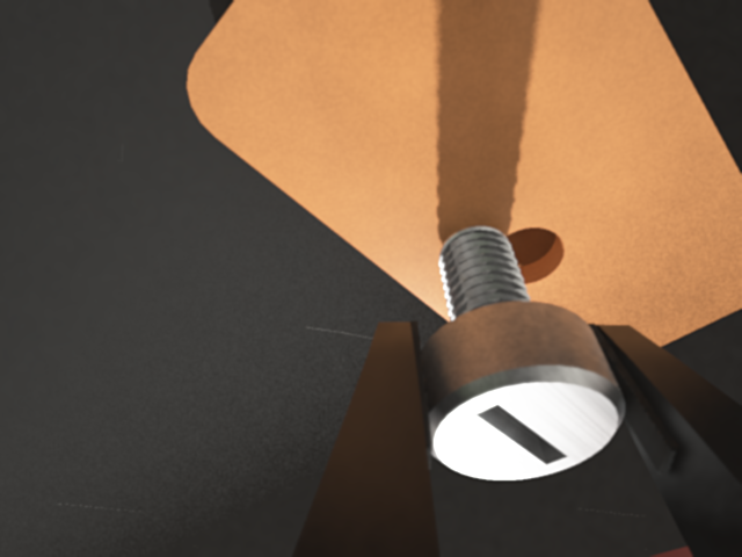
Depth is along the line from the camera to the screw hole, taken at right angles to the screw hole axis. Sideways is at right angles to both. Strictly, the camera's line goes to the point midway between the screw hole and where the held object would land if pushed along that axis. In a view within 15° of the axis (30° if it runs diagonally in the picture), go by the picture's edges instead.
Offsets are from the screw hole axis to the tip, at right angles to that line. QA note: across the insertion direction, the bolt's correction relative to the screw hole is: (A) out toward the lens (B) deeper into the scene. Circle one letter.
B
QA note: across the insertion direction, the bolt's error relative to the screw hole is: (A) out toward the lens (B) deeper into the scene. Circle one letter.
A
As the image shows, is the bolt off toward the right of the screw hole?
No
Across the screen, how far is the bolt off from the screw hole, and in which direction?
10.5 mm to the left
